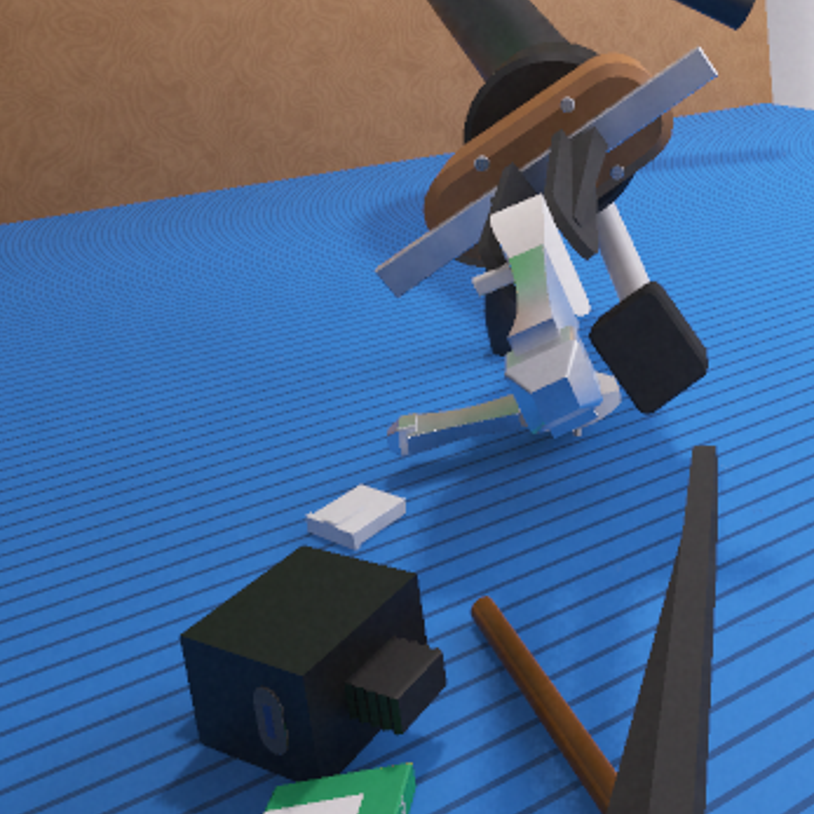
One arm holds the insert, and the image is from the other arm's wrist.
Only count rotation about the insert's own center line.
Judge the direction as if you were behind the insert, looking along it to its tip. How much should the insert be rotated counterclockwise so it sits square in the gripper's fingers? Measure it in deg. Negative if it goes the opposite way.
-13.5
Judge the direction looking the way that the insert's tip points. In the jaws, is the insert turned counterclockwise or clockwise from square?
Counterclockwise
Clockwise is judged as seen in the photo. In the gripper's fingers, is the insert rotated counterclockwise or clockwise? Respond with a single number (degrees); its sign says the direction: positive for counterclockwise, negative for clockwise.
-13.5
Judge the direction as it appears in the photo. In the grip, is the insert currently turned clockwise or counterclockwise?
Clockwise
